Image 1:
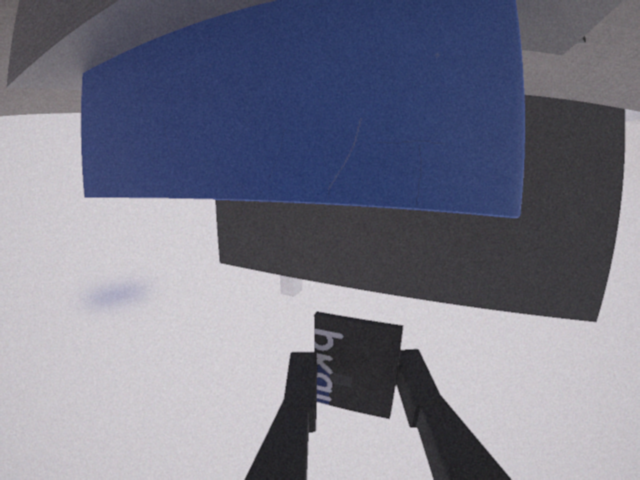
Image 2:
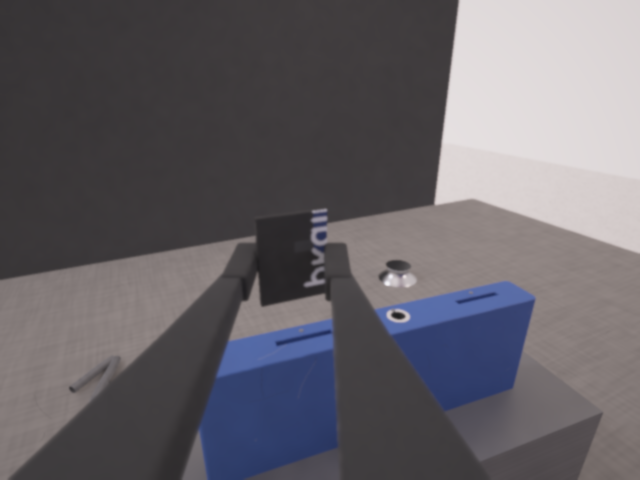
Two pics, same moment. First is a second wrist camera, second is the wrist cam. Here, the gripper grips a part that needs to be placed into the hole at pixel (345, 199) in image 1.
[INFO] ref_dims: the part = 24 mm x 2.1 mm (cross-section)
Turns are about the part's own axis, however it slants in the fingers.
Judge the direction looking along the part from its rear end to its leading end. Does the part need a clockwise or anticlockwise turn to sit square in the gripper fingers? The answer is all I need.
clockwise

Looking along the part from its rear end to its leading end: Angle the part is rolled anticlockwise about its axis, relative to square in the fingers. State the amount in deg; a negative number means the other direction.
22

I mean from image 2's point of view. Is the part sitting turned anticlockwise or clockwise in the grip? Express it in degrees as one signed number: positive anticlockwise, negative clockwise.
22

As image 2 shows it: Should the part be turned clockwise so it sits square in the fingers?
yes
